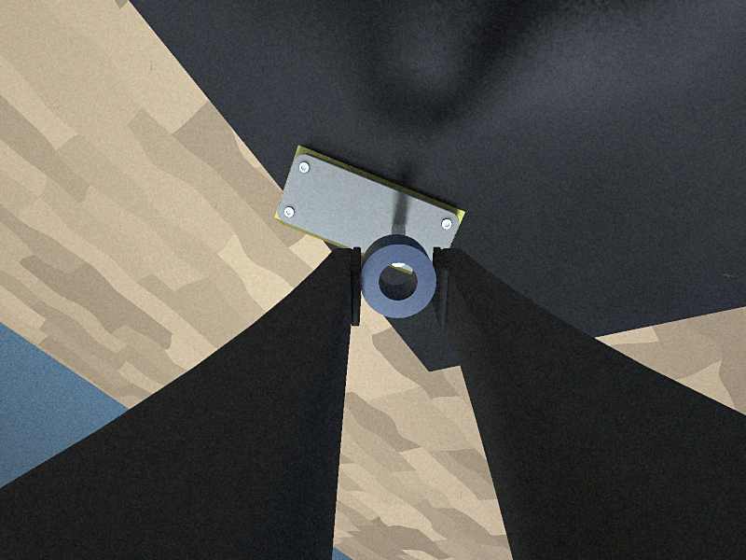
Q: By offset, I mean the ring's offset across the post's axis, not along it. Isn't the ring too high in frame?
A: Yes
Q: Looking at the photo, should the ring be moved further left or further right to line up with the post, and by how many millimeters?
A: Further right, 1 mm
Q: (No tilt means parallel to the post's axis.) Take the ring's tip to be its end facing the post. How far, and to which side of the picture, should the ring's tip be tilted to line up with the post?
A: 3° to the right
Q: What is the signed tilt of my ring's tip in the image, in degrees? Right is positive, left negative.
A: -3°
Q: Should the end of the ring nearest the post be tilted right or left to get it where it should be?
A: right
